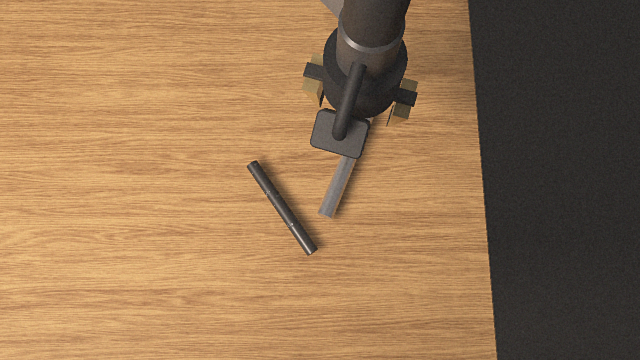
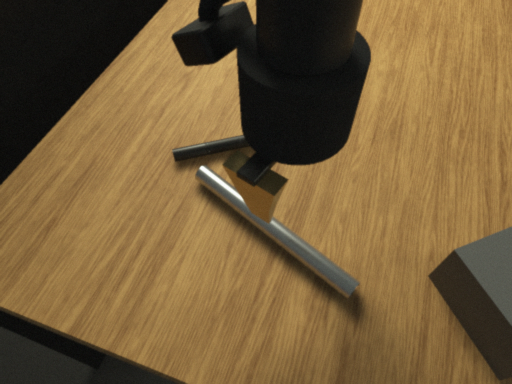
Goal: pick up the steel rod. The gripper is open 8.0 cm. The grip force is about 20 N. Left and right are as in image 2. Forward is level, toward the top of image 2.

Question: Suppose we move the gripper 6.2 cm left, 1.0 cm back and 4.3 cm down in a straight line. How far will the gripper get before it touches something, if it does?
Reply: All the way
